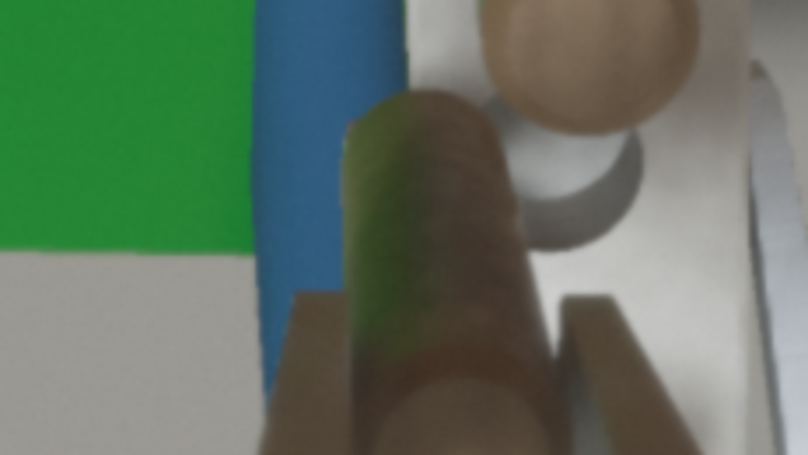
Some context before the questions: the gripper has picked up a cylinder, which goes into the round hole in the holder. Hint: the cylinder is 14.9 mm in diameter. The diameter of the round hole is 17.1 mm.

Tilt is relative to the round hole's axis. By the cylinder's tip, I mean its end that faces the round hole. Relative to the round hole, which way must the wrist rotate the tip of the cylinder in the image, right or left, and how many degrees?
Right, 2 degrees
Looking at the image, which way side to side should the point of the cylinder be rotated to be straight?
Right
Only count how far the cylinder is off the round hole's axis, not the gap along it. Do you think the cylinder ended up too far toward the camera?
Yes
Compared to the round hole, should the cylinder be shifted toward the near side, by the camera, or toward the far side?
Toward the far side, 2 mm.
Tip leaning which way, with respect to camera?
Away from the camera.
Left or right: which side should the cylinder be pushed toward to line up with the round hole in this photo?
right
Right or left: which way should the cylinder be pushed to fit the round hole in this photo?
It should be pushed to the right.
